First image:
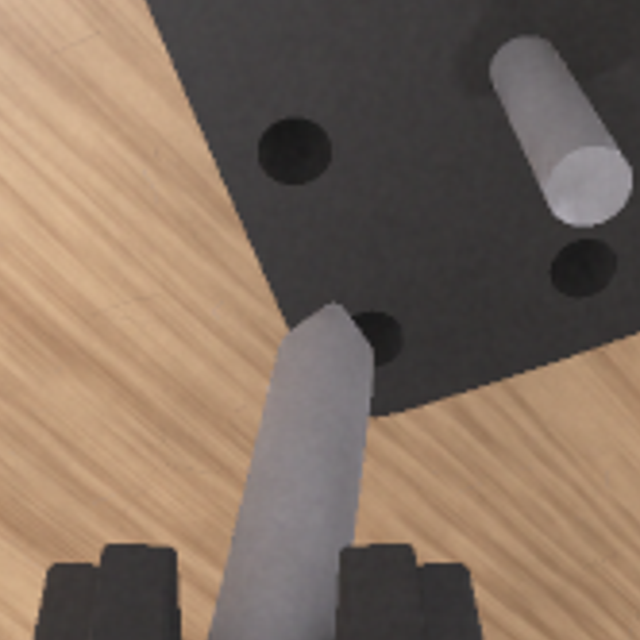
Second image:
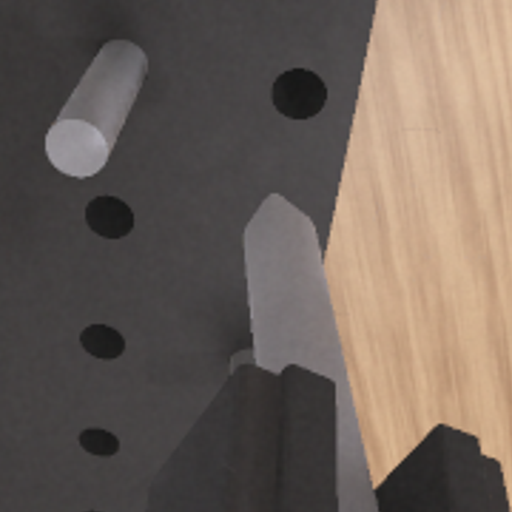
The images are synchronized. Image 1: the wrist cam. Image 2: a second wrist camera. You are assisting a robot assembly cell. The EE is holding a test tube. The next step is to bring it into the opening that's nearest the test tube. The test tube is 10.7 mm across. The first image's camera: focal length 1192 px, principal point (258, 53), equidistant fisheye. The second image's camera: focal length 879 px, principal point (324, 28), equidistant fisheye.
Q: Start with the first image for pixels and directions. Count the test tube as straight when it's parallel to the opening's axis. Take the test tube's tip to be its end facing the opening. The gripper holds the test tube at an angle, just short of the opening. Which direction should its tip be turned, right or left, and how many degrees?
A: Left, 8 degrees
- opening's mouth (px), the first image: (294, 151)
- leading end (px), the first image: (333, 313)
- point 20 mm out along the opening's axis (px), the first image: (299, 216)
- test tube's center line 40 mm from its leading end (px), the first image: (290, 557)
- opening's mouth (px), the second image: (299, 94)
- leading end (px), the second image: (274, 200)
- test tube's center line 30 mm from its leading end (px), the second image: (295, 332)
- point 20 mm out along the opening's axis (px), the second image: (297, 138)
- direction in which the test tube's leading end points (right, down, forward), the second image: [-0.14, -0.40, 0.91]
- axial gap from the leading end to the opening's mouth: 44.0 mm
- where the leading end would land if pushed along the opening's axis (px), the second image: (283, 88)
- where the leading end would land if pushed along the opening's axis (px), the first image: (316, 149)

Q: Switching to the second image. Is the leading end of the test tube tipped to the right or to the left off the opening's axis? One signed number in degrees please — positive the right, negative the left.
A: -8

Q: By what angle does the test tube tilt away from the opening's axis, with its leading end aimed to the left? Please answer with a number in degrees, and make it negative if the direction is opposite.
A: +8
